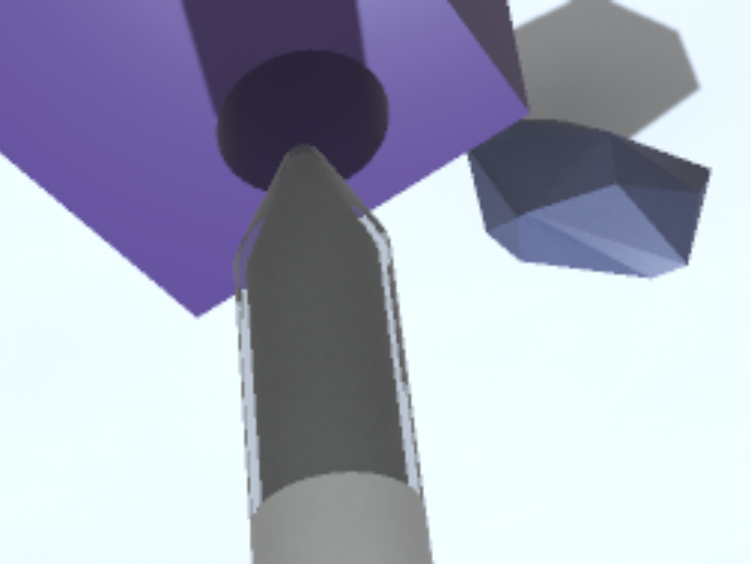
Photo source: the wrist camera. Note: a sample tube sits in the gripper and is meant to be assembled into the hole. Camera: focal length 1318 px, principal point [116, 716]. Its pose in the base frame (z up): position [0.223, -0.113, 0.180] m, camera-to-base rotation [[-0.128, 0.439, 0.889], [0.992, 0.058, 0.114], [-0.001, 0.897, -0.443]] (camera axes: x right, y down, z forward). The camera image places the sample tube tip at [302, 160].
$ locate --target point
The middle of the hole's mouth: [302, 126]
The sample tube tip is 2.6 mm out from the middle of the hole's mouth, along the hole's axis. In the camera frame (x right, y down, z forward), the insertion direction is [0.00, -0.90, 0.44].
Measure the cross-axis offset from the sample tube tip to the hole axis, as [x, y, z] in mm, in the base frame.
[-2.1, -0.4, 0.0]
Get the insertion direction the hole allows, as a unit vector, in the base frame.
[0.00, 0.00, -1.00]
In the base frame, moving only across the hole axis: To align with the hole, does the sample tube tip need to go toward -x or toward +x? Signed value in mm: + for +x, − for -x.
-2.1
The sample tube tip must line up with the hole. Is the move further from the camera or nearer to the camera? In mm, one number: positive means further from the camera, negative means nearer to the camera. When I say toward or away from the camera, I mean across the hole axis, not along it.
-2.2
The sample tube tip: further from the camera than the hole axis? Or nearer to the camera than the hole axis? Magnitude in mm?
Further, 2.2 mm
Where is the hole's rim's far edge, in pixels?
[307, 193]
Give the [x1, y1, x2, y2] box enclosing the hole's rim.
[216, 50, 388, 194]
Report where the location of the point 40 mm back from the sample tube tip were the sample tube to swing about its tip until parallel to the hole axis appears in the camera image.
[328, 459]
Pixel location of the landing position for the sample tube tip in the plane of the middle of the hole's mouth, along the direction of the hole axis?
[300, 143]
